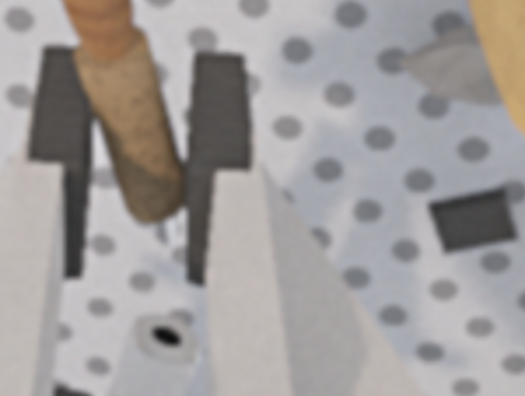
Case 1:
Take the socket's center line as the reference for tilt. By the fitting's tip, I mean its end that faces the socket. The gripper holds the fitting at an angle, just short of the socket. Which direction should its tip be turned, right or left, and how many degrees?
Left, 24 degrees
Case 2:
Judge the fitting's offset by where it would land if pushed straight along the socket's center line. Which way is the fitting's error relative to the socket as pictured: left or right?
Left
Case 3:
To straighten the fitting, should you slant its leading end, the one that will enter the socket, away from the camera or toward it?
toward
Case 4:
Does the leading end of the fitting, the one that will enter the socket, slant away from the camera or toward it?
away
